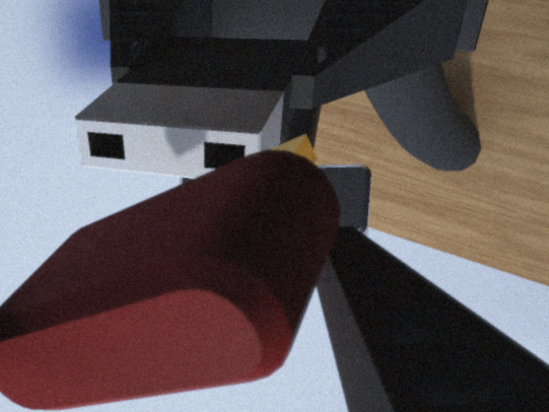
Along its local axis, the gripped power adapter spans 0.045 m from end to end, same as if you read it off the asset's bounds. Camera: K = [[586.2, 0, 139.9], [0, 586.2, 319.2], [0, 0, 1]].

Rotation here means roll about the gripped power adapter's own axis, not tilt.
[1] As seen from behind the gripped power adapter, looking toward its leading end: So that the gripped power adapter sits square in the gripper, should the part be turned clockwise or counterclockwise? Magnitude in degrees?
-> 28° clockwise
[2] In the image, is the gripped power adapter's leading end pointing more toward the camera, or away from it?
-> Away
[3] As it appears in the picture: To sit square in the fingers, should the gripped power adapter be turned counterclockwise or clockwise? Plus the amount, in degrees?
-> 28° clockwise
